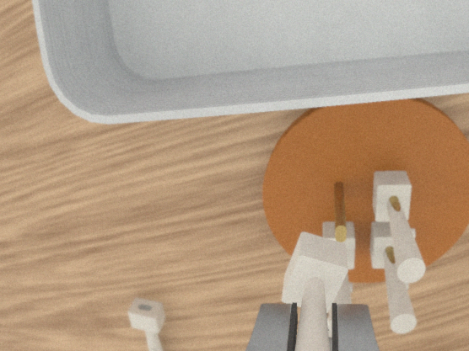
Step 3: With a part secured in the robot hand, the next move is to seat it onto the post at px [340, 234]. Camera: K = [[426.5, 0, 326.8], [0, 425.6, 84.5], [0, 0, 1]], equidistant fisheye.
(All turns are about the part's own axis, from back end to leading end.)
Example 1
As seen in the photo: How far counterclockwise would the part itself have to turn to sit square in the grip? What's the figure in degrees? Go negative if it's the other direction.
19.4

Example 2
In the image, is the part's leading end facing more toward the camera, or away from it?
Away

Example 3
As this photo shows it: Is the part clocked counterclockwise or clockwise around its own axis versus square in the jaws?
Clockwise

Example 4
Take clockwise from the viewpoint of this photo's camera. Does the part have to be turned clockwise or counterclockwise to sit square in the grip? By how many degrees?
19.4 degrees counterclockwise

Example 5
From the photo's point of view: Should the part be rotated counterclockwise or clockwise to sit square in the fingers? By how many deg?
19.4 degrees counterclockwise
